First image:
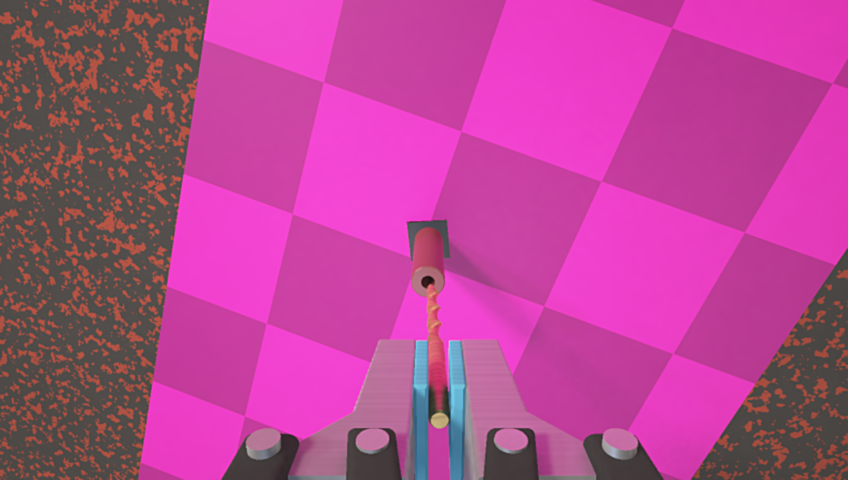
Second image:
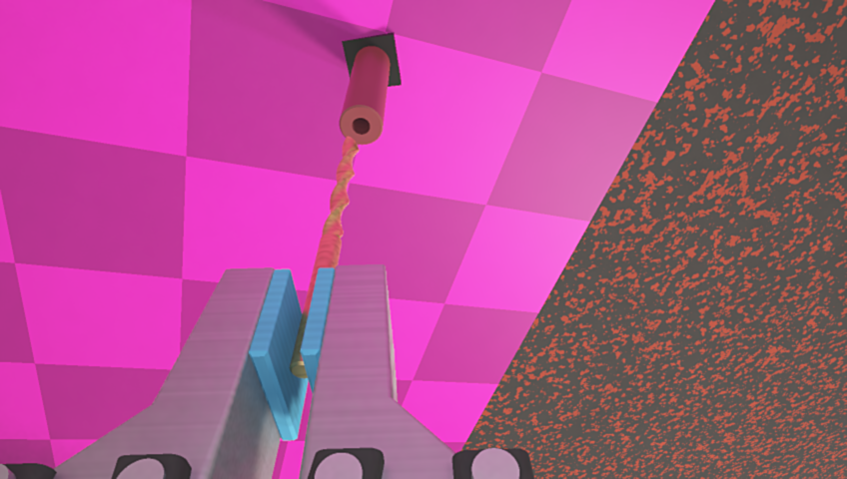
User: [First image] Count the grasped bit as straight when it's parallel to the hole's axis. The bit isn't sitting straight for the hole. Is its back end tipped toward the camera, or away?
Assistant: Toward
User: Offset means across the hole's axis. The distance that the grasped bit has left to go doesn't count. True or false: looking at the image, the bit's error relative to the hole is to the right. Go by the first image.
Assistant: True
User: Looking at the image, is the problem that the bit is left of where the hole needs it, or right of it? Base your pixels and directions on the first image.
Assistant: It's right of it.
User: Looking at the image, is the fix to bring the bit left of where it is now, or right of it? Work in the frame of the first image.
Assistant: The fix is to bring it left.
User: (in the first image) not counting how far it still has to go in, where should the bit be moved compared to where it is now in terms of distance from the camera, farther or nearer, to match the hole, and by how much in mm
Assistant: farther, 0.6 mm
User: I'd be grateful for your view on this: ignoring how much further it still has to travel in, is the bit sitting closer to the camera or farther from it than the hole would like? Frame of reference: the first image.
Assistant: closer
